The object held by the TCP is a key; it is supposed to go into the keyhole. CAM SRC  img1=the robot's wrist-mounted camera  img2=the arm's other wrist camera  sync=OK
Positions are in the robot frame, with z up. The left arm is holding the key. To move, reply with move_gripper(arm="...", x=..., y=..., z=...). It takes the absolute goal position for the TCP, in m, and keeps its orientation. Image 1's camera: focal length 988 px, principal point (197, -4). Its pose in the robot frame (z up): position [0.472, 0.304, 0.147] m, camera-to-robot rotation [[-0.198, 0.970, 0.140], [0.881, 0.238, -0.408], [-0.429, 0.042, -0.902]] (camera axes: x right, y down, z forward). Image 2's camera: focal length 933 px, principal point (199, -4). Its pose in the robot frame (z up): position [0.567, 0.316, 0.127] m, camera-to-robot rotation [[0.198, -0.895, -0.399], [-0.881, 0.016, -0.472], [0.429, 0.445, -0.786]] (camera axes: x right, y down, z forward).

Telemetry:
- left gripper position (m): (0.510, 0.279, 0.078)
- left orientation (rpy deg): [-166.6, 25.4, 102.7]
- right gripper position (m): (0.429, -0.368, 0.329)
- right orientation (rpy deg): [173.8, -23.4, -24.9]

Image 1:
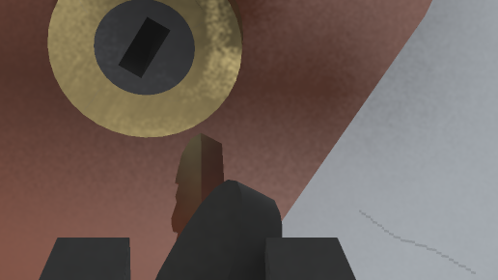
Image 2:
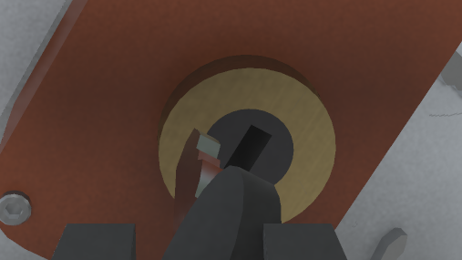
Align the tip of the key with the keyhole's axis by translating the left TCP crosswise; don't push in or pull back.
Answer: move_gripper(arm="left", x=0.504, y=0.271, z=0.082)
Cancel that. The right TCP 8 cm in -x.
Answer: move_gripper(arm="right", x=0.349, y=-0.368, z=0.329)
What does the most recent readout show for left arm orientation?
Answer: [-166.6, 25.4, 102.7]
